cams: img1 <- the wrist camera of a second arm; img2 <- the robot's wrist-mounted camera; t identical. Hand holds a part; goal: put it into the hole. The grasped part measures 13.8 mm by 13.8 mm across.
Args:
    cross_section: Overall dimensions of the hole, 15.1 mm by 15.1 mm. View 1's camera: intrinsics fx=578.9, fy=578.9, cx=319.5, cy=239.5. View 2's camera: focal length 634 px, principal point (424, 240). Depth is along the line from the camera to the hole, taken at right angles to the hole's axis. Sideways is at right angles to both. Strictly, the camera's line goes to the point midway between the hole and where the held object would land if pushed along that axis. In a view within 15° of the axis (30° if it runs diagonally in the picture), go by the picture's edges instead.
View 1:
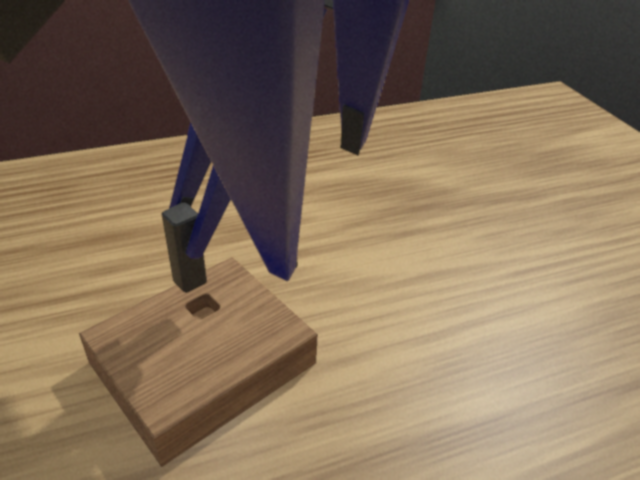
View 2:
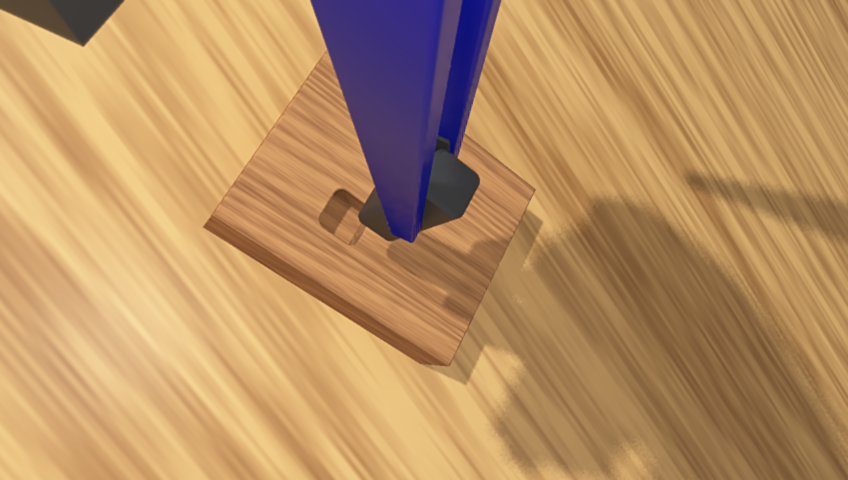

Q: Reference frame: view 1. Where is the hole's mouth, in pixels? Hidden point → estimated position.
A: (202, 306)
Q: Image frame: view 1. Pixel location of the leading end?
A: (190, 281)
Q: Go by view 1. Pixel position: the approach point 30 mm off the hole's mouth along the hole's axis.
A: (197, 264)
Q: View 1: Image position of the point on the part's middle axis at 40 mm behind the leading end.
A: (180, 219)
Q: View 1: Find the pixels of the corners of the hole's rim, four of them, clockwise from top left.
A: (182, 304), (206, 292), (222, 307), (197, 321)
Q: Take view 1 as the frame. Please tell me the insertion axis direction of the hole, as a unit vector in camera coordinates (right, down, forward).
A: [-0.04, 0.77, 0.64]
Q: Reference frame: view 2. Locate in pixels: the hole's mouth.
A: (347, 216)
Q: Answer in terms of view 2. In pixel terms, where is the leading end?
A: (383, 213)
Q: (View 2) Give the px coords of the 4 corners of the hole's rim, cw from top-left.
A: (339, 185), (376, 210), (354, 247), (316, 222)
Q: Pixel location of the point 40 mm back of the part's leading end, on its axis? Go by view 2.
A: (444, 185)
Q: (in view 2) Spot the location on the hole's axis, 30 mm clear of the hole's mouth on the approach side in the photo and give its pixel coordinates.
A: (381, 198)
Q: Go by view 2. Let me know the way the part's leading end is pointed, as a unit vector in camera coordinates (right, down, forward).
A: [-0.43, 0.14, 0.89]
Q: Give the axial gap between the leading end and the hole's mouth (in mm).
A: 21.1 mm
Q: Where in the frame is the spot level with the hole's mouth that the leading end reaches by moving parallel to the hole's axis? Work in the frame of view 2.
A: (359, 224)
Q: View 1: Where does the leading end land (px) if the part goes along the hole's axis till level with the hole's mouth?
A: (194, 310)
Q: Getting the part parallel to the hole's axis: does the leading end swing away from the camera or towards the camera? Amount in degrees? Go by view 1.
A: 0 deg
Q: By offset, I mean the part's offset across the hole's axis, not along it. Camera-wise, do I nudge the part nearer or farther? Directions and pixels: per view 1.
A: farther
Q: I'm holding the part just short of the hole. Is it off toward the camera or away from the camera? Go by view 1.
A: It's off toward the camera.
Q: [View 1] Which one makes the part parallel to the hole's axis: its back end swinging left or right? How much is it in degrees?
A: 0 deg
